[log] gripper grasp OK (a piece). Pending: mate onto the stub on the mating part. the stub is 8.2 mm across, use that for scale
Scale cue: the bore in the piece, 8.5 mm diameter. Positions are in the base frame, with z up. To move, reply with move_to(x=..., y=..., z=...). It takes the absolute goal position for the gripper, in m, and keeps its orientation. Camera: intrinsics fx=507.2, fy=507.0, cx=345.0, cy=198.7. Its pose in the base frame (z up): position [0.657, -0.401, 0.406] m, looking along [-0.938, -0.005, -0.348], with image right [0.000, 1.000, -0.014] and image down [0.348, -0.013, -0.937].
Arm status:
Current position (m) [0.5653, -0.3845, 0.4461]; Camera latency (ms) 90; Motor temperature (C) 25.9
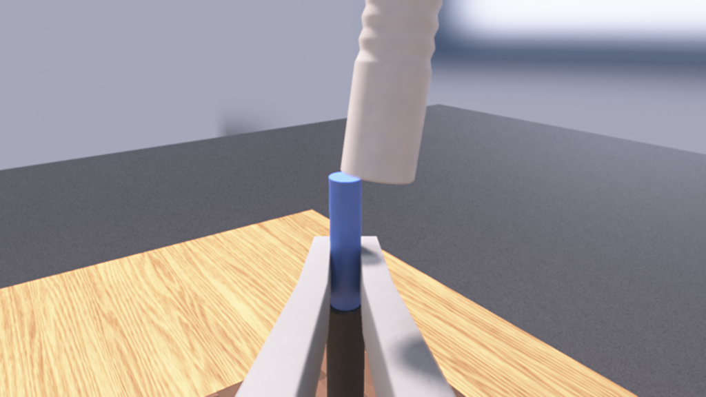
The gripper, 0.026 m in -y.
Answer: move_to(x=0.5653, y=-0.4105, z=0.4461)

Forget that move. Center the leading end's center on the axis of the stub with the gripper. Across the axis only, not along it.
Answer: move_to(x=0.5285, y=-0.3899, z=0.4462)

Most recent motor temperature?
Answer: 25.9 C
